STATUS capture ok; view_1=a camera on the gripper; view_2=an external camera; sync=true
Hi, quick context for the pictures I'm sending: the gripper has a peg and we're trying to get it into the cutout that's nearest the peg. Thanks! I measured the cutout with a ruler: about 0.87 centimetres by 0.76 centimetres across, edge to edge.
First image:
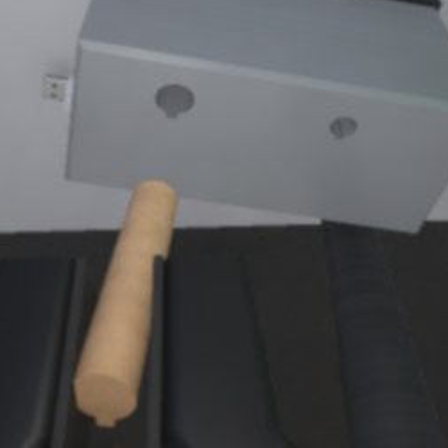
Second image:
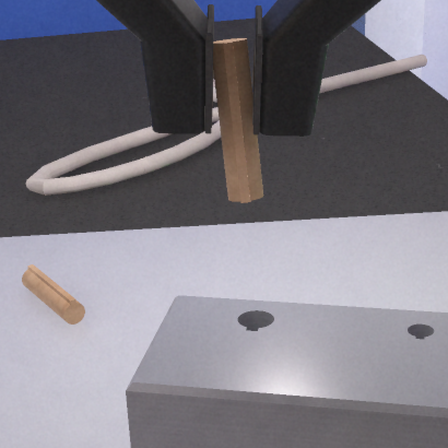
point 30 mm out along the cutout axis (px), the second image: (252, 183)

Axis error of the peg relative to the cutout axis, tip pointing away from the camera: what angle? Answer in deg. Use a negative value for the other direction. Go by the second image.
-10

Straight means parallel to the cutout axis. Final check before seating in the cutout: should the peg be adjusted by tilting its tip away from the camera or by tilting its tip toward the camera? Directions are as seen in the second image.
It should be adjusted by tilting its tip 10° away from the camera.
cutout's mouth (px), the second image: (255, 319)
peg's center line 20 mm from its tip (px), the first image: (125, 311)
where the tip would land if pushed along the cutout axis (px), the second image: (249, 313)

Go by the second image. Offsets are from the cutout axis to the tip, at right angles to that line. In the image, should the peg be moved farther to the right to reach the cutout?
Yes

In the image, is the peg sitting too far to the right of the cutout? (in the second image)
No
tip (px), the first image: (155, 199)

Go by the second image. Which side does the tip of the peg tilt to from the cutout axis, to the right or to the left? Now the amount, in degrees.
5° right

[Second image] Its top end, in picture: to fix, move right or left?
right
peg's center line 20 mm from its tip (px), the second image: (234, 95)
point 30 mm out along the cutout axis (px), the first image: (162, 233)

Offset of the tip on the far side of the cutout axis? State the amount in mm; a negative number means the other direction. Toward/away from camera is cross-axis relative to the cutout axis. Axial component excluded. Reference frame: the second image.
2.7
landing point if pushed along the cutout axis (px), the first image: (167, 88)
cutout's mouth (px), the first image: (174, 99)

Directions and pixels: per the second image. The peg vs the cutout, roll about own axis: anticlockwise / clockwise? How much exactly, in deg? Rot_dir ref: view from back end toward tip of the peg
11° anticlockwise
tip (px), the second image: (246, 197)
